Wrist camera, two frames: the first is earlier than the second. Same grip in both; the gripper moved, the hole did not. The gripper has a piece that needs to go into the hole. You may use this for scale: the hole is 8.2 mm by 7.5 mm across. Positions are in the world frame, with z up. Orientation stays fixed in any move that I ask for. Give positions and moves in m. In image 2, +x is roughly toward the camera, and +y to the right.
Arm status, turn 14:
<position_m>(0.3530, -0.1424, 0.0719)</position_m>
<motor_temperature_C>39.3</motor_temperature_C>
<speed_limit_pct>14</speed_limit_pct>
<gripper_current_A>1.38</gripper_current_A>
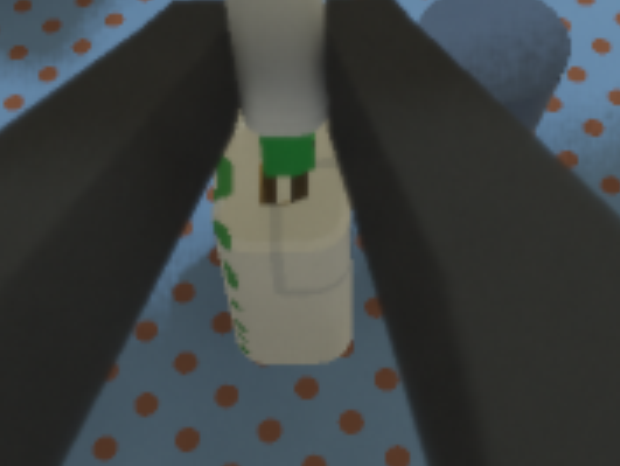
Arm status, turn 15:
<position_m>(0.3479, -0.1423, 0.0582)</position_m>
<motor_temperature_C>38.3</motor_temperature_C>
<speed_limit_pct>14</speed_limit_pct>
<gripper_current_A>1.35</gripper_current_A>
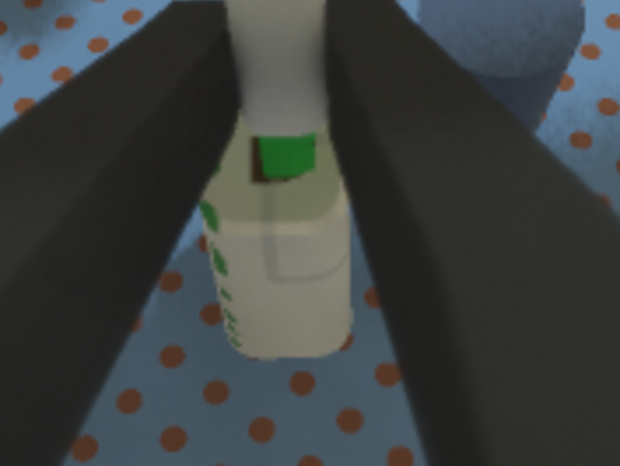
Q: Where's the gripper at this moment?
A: (0.3479, -0.1423, 0.0582)
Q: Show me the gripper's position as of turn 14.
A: (0.3530, -0.1424, 0.0719)
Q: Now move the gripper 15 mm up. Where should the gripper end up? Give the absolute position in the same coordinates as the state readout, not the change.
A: (0.3479, -0.1423, 0.0732)
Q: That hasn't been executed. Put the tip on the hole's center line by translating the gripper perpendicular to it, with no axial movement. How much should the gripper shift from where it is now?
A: (0.0007, -0.0020, 0.0000)
